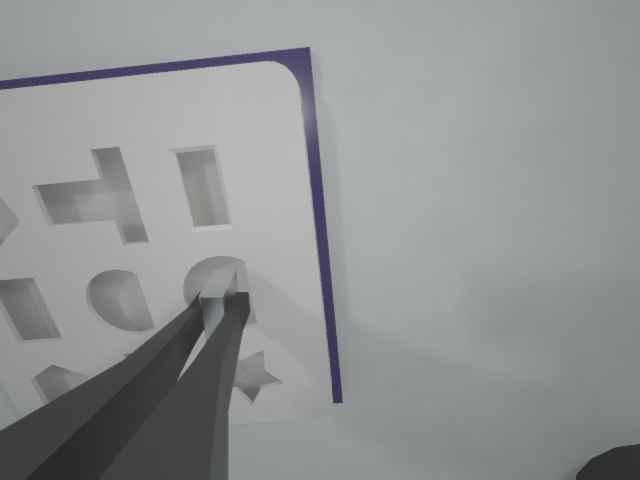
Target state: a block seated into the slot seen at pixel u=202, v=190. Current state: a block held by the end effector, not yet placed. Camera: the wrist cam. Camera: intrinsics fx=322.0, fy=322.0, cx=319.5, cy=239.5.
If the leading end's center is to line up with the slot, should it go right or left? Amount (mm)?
left, 7.7 mm
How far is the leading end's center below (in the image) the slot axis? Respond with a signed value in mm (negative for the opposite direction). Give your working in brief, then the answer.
Leading end at (228, 295), slot at (202, 190)
Gap along the axis ≈ 7.5 mm
Pushed straight in, it lands at (233, 285)
Its miss has a component of 95.4 px toward the bottom of the picture
Scale that way ≈ 2.33 px/mm
Offset = 95.4 / 2.33 = 40.9 mm
Answer: 40.9
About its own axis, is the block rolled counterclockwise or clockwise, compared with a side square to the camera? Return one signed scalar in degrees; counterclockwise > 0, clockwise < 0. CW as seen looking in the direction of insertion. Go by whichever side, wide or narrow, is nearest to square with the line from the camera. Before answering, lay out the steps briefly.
Across its leading end, its midline runs from (219, 295) to (237, 294)
Square to the camera, that would run from (220, 291) to (237, 298)
So it's rolled about 27° counterclockwise
Answer: 27
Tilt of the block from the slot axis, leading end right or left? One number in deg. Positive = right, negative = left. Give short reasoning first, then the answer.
Leading end at (228, 295)
20 mm back along its center line: (215, 325)
If it were straight, that would be at (213, 325)
The difference has a component of 1.6 px right
At about 2.9 px/mm, that's 1.6 / 2.9 = 0.6 mm
Its back end leans asin(0.6 / 20) = 2° that way, so its leading end points left
Answer: -2
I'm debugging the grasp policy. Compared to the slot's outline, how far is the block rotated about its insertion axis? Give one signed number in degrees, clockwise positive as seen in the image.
5°
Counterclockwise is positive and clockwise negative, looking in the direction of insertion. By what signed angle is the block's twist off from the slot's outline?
-5°
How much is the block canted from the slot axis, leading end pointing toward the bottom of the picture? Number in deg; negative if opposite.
1
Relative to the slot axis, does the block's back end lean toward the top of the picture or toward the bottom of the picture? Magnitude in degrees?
up, 1 degree
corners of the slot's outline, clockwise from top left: (174, 153), (212, 149), (228, 225), (193, 228)
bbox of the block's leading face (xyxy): [216, 270, 240, 318]
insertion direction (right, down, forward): [0.00, -0.37, 0.93]
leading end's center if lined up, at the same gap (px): (195, 195)
